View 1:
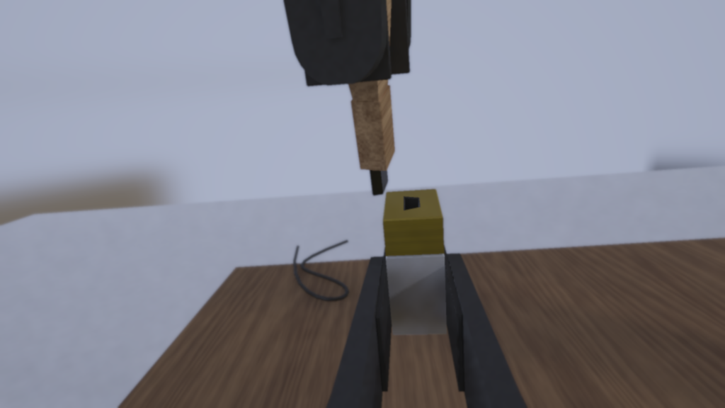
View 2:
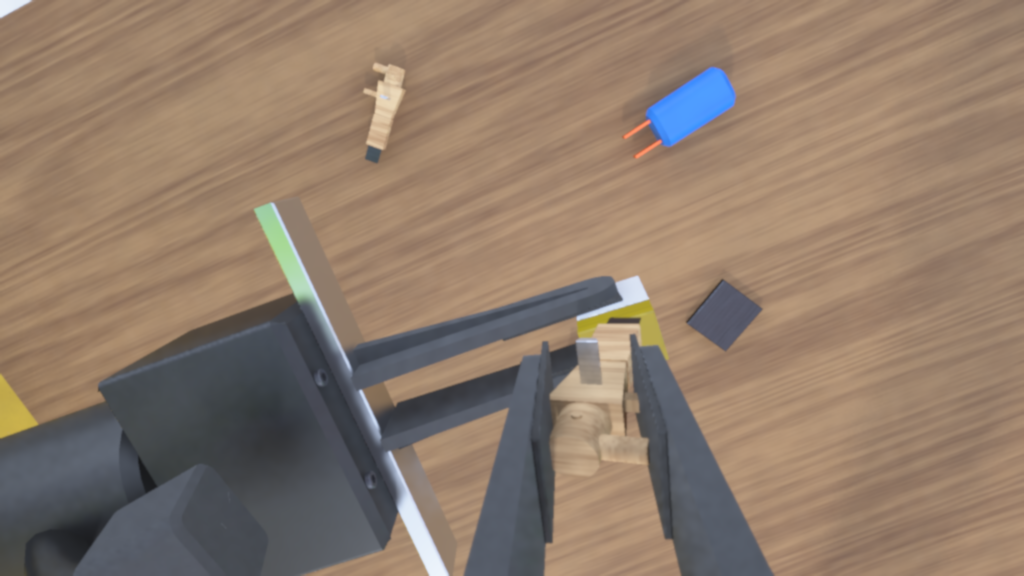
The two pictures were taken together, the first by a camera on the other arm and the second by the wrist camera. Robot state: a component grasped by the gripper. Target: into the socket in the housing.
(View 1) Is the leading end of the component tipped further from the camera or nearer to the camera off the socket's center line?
Further

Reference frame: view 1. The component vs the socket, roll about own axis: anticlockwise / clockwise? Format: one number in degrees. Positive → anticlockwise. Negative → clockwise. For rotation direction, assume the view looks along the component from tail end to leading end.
-12

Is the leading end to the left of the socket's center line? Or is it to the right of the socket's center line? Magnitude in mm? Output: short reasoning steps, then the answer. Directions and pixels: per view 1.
Leading end at [381, 188], socket at [411, 202]
Gap along the axis ≈ 3.5 mm
Pushed straight in, it lands at [382, 200]
Its miss has a component of 29.2 px to the left
Scale that way ≈ 3.84 px/mm
Offset = 29.2 / 3.84 = 7.6 mm
Answer: Left, 7.6 mm

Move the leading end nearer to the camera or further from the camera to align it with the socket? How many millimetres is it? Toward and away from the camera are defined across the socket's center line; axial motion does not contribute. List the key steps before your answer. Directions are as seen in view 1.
View 1: leading end at [381, 188], socket at [411, 202]
View 2: leading end at [626, 321], socket at [623, 346]
Let g be the gap along the axis, d the offset away from view 1's camera, and s the offset to the right in view 1
s ≈ -7.6 mm
In view 1 it looks 4.2 mm out along the axis: 0.93 g + 0.36 d + 0.01 s = 4.2
In view 2 it looks 2.1 mm across the axis (right is positive): 0.99 d + 0.11 s = 2.1
Solving: g = 3.4 mm, d = 3.0 mm
Answer: Nearer, 3.0 mm
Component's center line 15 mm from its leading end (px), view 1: [375, 136]
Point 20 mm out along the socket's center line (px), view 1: [407, 124]
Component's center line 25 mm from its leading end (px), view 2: [606, 371]
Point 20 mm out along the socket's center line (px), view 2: [632, 381]
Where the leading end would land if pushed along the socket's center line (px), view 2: [624, 316]

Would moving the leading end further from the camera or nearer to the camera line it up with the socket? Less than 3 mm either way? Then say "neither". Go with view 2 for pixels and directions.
Further

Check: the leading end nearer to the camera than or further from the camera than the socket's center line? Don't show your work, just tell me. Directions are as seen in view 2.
Nearer
